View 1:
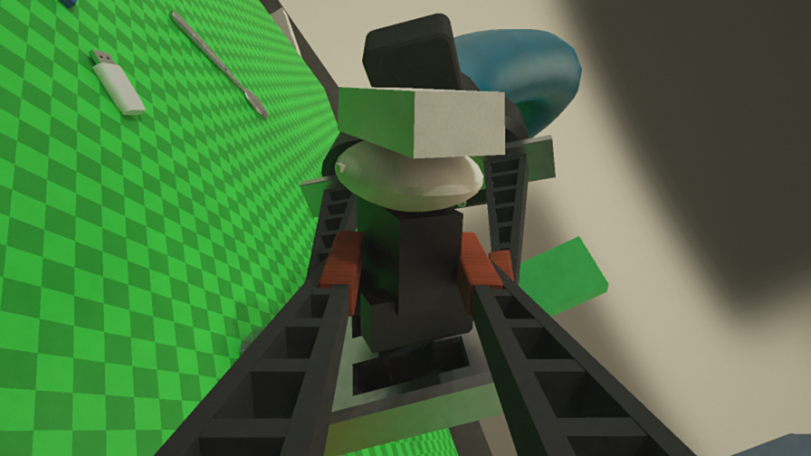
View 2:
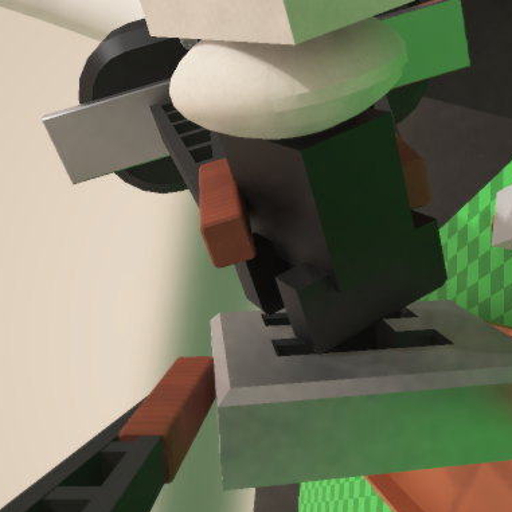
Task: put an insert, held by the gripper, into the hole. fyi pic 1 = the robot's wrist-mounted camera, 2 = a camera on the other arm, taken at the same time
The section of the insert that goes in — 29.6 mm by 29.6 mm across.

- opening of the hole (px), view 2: [349, 327]
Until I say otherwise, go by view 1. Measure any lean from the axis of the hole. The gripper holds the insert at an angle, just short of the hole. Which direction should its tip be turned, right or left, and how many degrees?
Right, 18 degrees
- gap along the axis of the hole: 6.9 mm
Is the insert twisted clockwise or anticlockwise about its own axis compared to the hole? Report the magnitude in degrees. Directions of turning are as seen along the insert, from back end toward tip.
anticlockwise, 18°
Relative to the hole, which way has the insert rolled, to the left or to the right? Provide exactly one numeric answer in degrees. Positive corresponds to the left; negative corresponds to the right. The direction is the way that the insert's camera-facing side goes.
-18
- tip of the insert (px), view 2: [343, 295]
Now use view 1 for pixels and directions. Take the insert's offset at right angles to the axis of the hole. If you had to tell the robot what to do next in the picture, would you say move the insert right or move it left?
I'd say move it left.
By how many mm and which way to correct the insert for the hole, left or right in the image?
1.2 mm left
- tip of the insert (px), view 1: [402, 318]
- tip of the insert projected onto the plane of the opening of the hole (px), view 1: [408, 334]
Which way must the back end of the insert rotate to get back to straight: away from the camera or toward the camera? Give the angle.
Toward the camera, 12°
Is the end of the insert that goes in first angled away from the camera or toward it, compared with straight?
toward
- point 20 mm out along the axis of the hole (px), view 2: [348, 228]
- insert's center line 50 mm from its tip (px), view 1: [406, 146]
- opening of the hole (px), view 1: [404, 337]
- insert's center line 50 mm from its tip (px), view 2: [270, 29]
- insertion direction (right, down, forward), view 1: [0.24, 0.81, 0.53]
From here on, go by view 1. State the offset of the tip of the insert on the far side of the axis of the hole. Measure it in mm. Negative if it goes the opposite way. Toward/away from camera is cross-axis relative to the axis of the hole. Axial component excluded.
0.5
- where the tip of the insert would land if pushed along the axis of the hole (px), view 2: [344, 328]
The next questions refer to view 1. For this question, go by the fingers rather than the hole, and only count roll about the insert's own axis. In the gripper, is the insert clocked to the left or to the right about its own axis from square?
right
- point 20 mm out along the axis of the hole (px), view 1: [387, 287]
